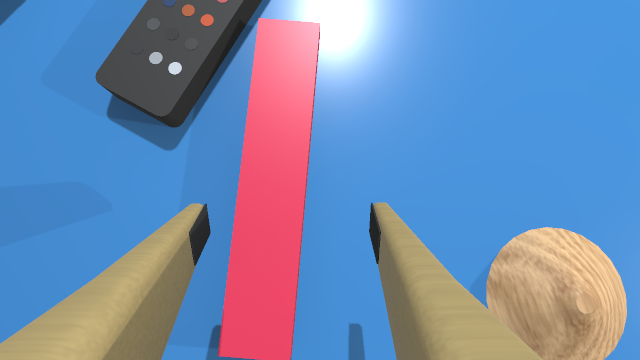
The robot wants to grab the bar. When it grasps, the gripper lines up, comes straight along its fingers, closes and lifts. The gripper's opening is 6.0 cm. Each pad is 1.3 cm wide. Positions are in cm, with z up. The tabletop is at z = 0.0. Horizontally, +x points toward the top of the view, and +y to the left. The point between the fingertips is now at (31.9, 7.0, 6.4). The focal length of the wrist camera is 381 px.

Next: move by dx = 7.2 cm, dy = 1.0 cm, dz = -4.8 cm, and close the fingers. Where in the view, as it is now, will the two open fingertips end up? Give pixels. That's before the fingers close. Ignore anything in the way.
(222, 88) and (335, 88)

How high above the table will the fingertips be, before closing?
1.6 cm

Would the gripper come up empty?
No.
